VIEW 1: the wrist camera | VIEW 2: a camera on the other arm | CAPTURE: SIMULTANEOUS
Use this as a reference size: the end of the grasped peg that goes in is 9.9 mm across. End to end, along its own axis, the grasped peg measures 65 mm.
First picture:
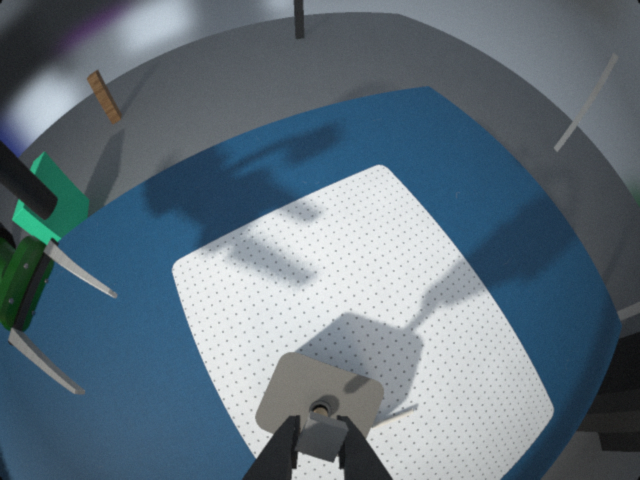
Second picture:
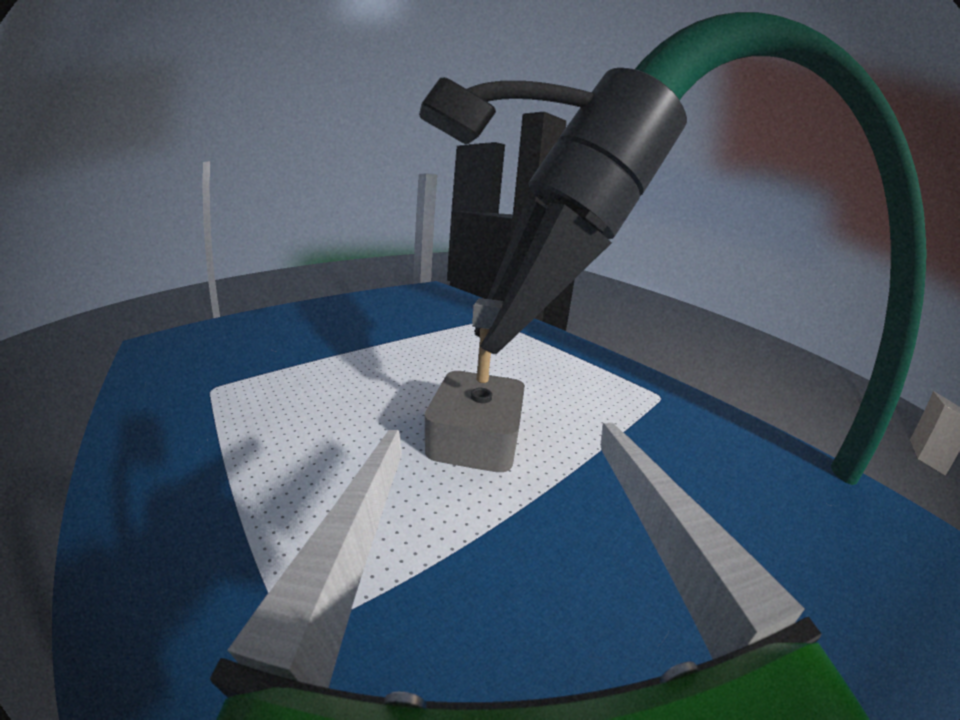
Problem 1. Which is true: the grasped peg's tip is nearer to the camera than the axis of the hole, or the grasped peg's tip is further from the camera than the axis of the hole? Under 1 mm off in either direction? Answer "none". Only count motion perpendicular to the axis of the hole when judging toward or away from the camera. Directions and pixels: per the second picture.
none
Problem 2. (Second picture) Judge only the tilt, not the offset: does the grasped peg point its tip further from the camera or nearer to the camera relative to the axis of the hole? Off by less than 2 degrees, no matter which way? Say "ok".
ok
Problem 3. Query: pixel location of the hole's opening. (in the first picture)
(320, 411)
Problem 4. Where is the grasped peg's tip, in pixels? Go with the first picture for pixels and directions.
(320, 413)
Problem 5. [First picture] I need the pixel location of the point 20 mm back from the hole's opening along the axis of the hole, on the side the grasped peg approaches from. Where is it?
(320, 417)
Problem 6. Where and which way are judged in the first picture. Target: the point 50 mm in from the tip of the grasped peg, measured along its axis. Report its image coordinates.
(321, 432)
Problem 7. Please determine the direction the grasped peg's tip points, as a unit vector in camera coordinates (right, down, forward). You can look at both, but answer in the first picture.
[-0.01, 0.47, 0.89]
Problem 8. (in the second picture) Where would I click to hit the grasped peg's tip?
(482, 380)
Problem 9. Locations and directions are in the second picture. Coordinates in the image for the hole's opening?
(481, 392)
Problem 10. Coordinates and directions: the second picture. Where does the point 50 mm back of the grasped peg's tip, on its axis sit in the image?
(487, 322)
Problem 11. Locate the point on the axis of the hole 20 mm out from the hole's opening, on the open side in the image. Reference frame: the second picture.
(483, 370)
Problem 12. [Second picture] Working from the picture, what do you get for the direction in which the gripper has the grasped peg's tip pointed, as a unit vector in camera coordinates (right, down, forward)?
[-0.08, 0.90, 0.43]
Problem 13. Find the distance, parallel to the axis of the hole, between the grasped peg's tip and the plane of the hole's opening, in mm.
11.0 mm
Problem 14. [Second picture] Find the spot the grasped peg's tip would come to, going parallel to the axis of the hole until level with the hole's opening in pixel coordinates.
(481, 392)
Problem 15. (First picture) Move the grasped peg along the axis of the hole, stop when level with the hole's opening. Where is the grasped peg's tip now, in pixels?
(320, 410)
